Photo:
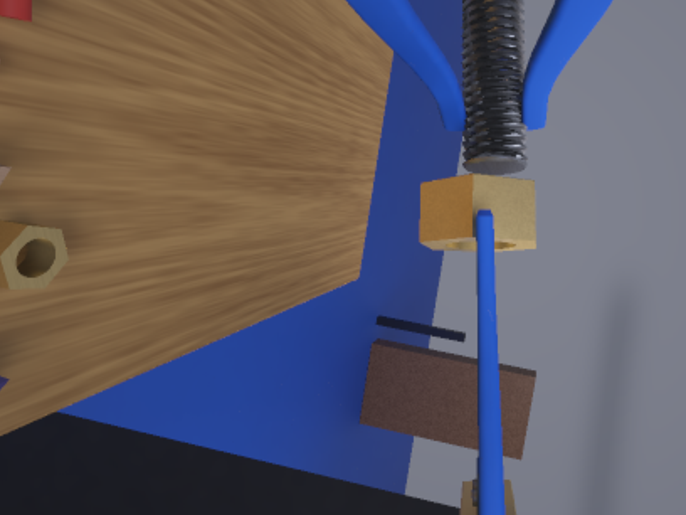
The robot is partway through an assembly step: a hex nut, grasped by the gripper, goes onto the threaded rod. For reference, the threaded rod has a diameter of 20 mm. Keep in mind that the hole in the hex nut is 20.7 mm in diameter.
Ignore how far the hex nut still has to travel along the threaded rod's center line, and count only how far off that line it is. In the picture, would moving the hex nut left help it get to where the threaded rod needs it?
No

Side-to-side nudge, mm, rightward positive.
4.3 mm

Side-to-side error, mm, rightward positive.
-4.3 mm

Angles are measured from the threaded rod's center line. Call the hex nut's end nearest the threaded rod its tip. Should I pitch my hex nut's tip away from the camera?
No.

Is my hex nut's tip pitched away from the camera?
Yes.
